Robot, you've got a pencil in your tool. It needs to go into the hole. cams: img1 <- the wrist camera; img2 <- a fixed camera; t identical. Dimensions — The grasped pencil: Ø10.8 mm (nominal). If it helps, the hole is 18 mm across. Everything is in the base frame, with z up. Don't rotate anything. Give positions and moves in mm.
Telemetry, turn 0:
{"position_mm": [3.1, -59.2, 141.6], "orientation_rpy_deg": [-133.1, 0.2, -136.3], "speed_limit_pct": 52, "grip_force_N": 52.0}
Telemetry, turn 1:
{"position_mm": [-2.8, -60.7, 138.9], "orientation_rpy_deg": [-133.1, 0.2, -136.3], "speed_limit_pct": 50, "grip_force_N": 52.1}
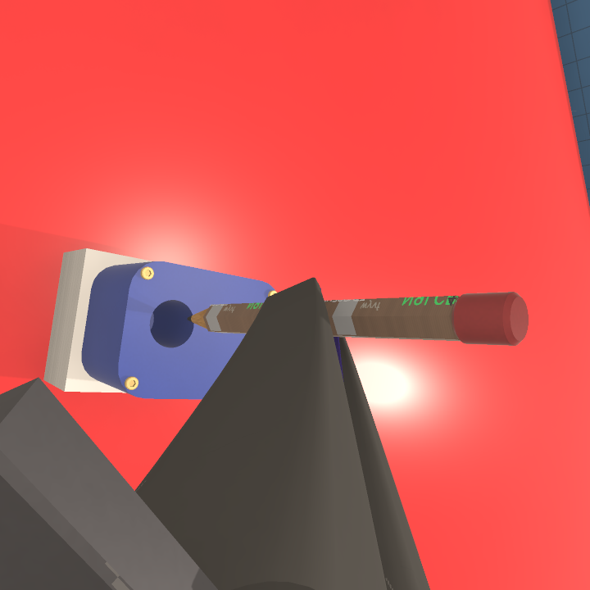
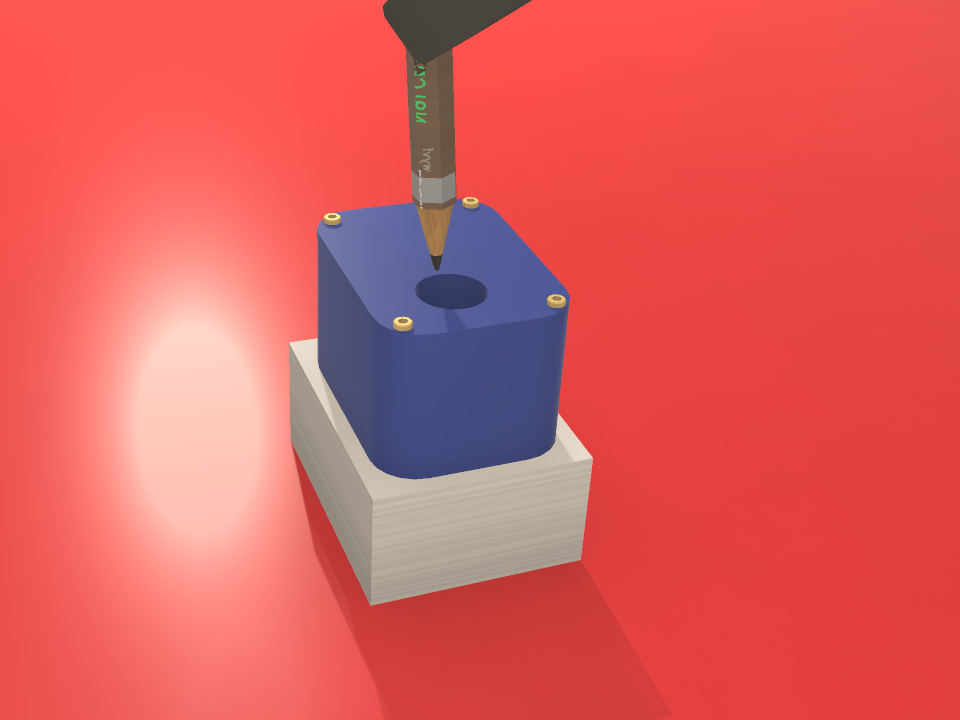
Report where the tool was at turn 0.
[3.1, -59.2, 141.6]
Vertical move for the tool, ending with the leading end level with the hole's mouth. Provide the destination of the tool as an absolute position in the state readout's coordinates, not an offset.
[-2.8, -60.7, 134.6]
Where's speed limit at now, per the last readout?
50%
